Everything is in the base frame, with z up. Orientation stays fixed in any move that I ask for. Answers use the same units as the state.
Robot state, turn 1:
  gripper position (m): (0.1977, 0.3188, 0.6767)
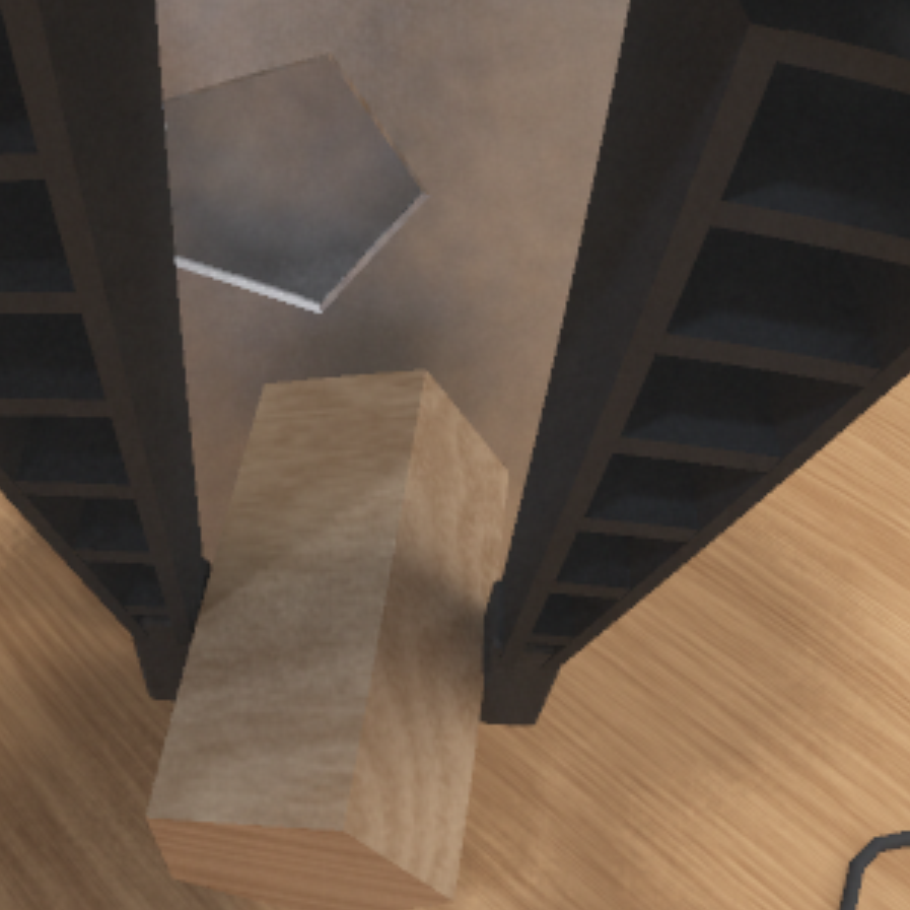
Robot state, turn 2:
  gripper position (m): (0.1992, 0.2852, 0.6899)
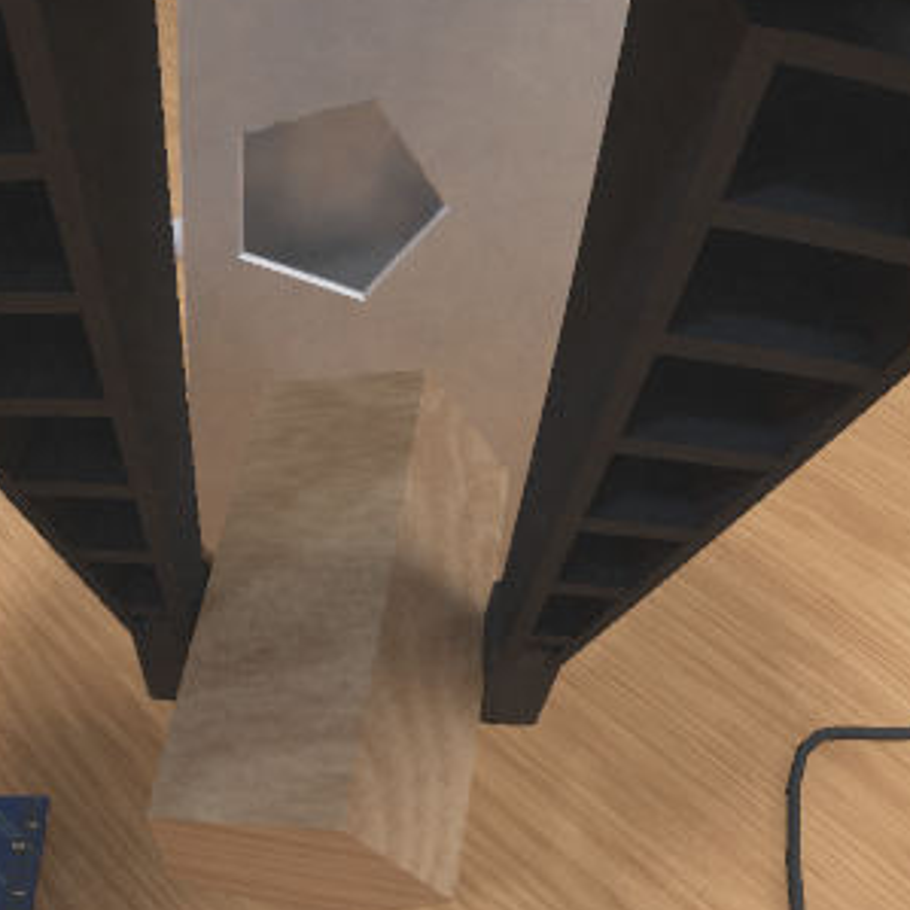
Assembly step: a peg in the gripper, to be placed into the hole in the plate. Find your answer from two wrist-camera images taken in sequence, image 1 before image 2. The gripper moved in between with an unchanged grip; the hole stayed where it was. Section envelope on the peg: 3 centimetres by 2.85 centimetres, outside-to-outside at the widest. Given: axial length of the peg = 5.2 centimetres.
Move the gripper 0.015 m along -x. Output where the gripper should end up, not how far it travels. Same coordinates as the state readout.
(0.1842, 0.2852, 0.6899)
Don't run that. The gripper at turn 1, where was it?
(0.1977, 0.3188, 0.6767)
